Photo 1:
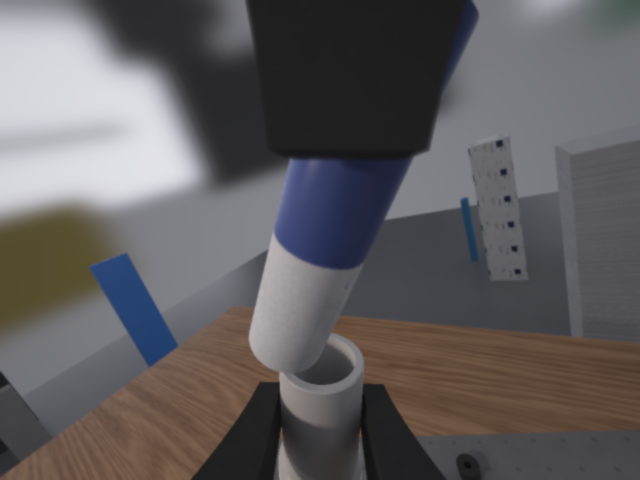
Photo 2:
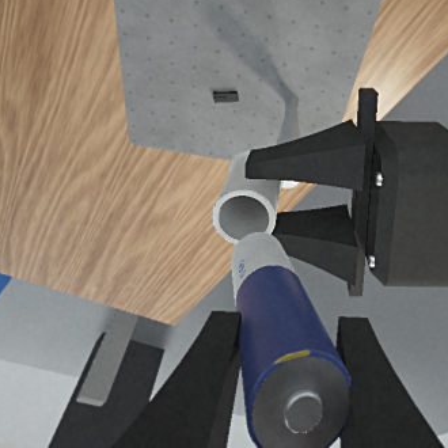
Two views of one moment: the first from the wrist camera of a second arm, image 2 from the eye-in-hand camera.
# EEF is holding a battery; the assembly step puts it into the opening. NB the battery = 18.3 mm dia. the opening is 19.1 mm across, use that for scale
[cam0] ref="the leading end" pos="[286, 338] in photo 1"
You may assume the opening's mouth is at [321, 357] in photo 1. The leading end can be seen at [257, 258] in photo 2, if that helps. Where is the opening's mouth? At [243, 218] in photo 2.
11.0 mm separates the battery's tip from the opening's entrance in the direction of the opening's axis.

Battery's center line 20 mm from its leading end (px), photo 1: [308, 276]
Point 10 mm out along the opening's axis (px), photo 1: [321, 326]
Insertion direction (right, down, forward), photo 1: [-0.01, 0.96, 0.27]
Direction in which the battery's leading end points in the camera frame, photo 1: [-0.29, 0.83, 0.48]
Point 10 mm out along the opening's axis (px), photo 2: [238, 234]
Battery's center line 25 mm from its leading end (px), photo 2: [268, 292]
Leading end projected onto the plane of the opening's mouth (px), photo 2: [261, 238]
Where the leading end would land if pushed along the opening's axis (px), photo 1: [288, 374]
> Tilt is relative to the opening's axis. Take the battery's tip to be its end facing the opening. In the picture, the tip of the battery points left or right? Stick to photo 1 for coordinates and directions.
left
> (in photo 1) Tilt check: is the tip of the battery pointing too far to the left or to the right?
left
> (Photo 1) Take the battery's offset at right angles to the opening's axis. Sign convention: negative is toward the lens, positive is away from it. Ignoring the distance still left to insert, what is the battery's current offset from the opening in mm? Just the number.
-5.8
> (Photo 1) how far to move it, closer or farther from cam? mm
farther, 5.8 mm
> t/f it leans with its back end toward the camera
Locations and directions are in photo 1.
true
